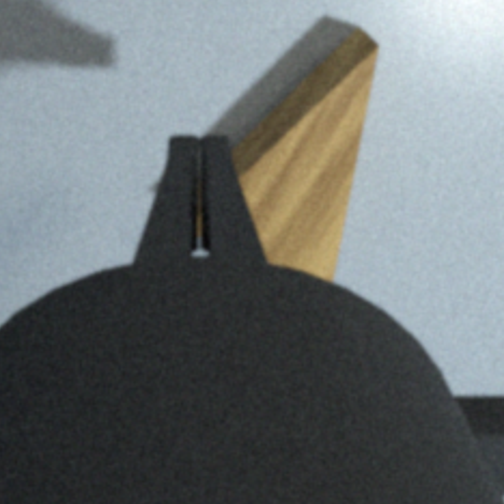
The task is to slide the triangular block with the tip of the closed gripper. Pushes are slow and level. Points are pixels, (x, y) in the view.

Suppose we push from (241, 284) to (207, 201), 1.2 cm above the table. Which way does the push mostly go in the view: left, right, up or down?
up

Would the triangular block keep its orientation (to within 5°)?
No
